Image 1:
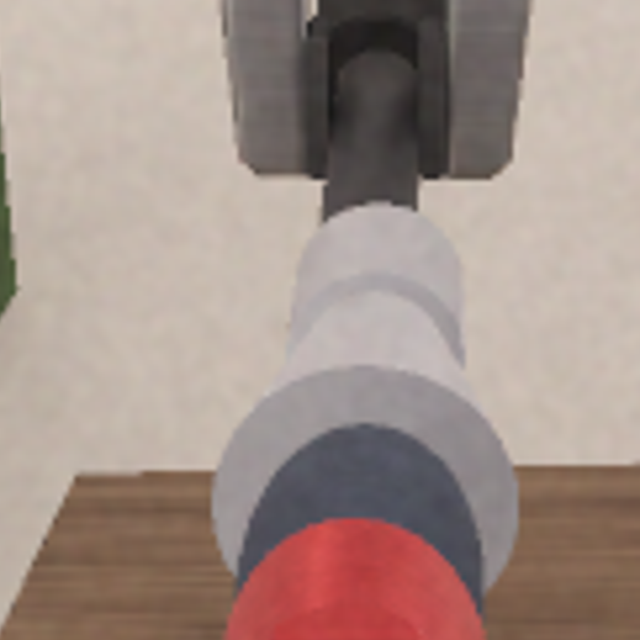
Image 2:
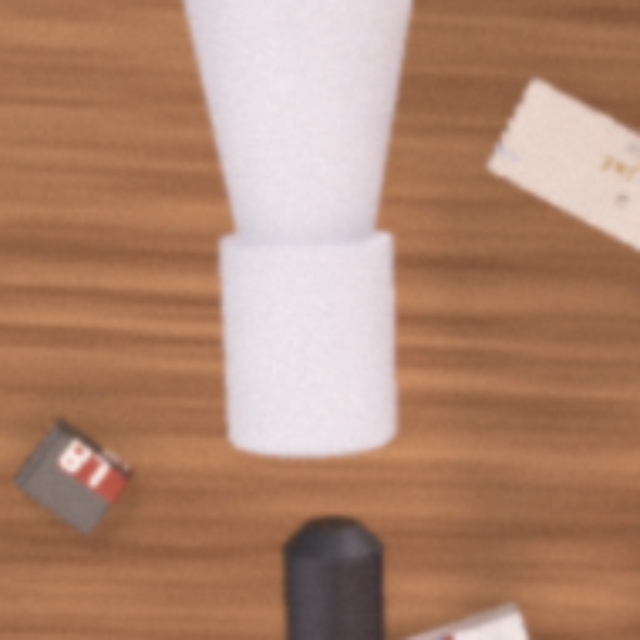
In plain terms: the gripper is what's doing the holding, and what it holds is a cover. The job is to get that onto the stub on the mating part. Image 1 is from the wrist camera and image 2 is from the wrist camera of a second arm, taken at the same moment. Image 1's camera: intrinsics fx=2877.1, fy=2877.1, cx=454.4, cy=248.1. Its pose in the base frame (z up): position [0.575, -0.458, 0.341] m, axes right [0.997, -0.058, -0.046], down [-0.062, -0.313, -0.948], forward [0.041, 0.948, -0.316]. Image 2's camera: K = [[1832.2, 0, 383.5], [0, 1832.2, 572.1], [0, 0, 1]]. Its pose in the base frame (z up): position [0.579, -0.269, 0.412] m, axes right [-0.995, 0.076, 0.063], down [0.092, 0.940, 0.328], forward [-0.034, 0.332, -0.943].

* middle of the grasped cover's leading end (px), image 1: (380, 282)
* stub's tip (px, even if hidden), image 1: (366, 262)
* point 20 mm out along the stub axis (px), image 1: (359, 351)
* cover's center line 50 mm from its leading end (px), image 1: (363, 540)
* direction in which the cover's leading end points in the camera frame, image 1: [0.00, -0.34, 0.94]
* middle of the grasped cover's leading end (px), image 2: (312, 436)
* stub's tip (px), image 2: (331, 522)
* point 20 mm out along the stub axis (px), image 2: (324, 291)
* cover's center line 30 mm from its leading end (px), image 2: (300, 69)
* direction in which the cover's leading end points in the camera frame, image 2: [0.02, 0.95, 0.31]
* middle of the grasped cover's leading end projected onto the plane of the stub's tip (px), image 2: (315, 527)
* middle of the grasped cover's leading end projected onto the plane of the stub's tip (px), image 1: (382, 248)
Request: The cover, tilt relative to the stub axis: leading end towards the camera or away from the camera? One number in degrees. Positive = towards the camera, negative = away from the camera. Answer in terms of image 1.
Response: -1
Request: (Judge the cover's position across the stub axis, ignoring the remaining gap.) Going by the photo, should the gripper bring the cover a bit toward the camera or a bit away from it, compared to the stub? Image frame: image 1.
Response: A bit away from the camera, 1.4 mm.
